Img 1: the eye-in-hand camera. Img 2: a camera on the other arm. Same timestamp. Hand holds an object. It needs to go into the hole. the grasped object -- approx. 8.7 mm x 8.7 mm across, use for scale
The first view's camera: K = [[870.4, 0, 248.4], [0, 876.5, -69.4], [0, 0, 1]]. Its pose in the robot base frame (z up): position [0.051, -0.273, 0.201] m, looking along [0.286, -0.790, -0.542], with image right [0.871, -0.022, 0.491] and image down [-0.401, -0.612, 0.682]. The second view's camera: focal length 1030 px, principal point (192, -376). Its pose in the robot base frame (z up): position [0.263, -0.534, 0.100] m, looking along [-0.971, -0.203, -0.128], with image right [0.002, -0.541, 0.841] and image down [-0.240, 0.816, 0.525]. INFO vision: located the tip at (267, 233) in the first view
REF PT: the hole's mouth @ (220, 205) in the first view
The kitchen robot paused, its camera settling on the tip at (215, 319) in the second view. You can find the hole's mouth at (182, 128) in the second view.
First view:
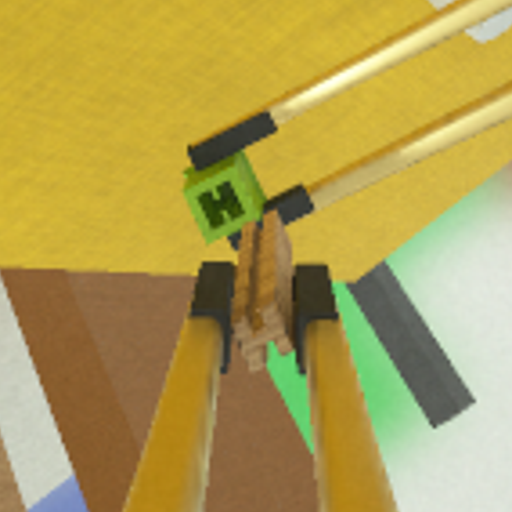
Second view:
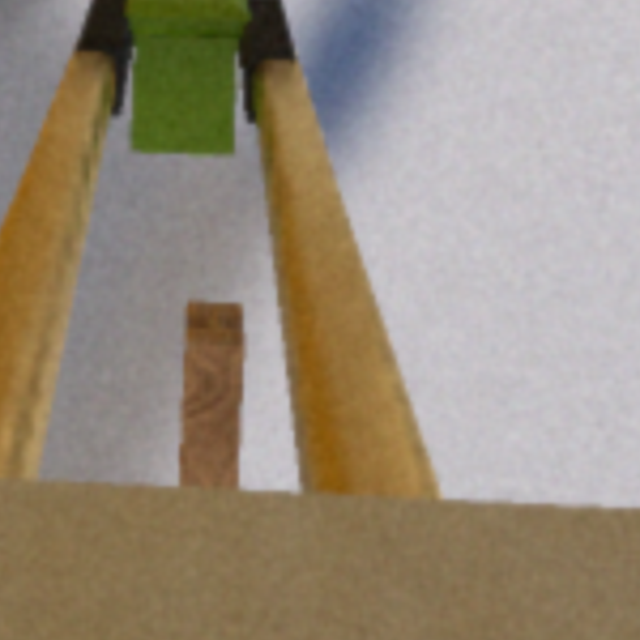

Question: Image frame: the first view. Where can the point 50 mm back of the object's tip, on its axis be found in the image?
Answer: (264, 309)
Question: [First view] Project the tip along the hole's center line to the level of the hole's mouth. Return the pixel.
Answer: (267, 208)
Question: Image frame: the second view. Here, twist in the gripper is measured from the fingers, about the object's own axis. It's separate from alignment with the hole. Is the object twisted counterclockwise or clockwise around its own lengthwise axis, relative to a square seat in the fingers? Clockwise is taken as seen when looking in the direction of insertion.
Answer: Counterclockwise
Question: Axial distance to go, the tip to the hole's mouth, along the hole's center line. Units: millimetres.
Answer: 23.5 mm
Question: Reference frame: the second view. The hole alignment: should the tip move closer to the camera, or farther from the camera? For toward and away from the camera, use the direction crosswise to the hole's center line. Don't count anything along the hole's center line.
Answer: Farther
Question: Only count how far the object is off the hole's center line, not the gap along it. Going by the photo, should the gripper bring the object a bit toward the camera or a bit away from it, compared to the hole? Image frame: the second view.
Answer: A bit away from the camera, 10.8 mm.
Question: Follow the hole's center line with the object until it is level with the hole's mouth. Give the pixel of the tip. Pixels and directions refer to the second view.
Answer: (221, 168)
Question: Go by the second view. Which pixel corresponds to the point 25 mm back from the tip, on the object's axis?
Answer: (207, 478)
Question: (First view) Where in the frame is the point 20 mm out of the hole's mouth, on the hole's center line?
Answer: (215, 225)
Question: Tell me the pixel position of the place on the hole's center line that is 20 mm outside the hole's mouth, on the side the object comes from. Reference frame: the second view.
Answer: (178, 248)
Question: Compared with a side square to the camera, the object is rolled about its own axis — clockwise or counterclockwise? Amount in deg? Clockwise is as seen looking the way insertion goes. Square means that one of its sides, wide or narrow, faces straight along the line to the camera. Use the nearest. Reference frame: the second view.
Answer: Unclear from this view: somewhere between 12.0 degrees clockwise and 23.0 degrees counterclockwise. I'd look again from closer, or from another side.
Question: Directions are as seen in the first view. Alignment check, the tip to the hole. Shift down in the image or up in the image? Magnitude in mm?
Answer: Up, 0.7 mm
